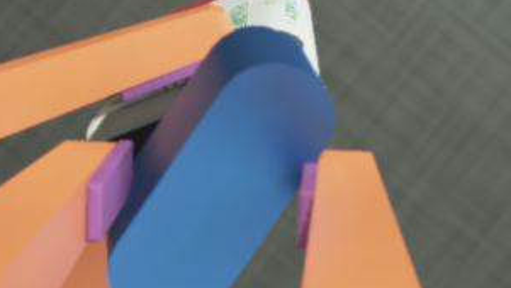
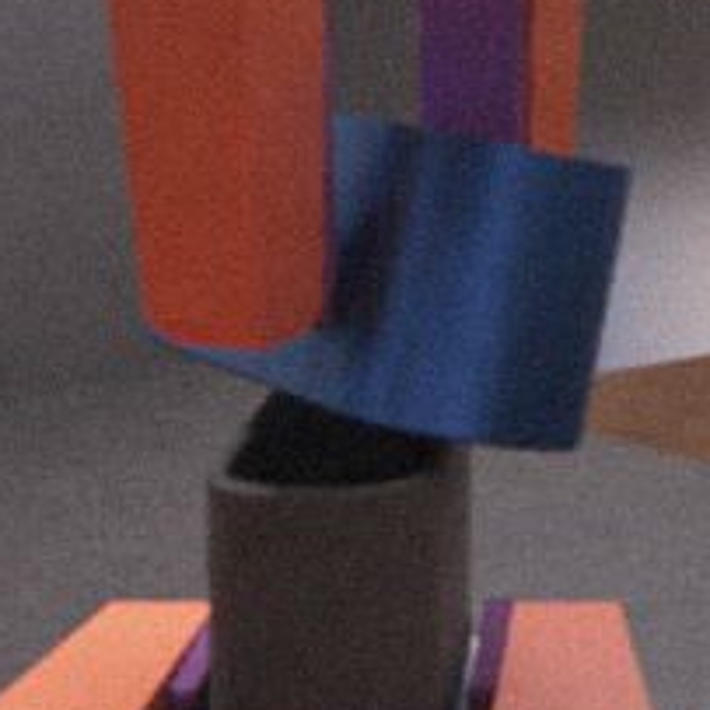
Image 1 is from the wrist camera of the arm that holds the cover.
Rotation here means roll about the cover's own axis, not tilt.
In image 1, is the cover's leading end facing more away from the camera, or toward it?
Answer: away

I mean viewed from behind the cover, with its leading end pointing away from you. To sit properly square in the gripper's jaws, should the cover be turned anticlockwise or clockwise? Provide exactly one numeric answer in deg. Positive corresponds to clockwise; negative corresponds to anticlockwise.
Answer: -33

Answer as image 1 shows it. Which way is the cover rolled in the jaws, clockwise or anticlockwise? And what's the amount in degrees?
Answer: clockwise, 33°

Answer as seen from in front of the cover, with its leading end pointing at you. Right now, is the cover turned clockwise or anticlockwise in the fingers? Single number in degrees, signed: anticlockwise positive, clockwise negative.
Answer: 33

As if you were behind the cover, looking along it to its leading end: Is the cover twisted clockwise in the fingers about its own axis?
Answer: yes
